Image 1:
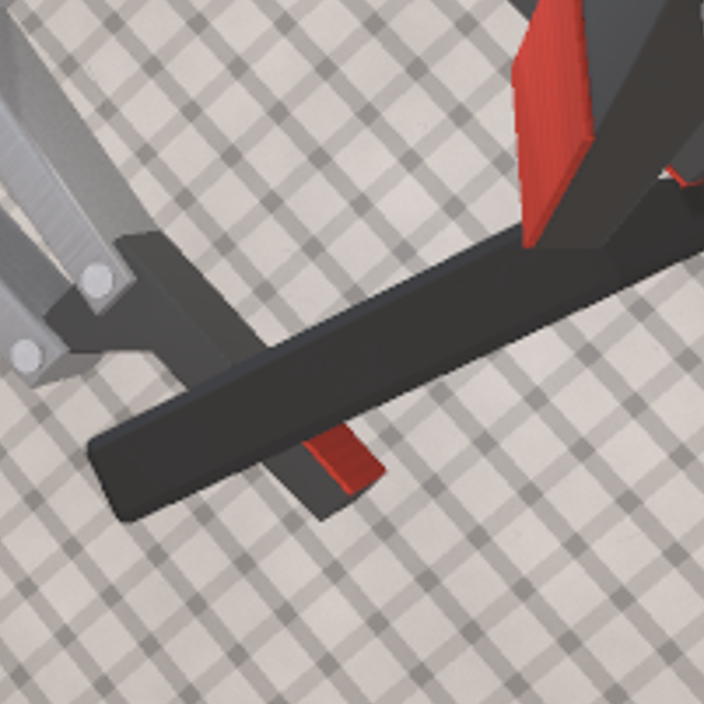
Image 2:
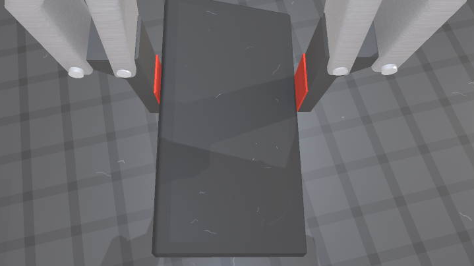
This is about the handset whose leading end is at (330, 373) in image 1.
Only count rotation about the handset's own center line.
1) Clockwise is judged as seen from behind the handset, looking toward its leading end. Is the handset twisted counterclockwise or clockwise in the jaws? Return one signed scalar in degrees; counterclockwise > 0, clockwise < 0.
17
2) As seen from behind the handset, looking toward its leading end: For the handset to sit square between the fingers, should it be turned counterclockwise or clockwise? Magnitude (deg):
Clockwise, 17°
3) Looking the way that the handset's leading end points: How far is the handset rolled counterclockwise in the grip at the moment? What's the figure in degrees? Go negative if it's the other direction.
17
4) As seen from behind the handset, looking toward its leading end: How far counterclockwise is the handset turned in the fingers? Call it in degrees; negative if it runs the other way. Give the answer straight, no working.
17
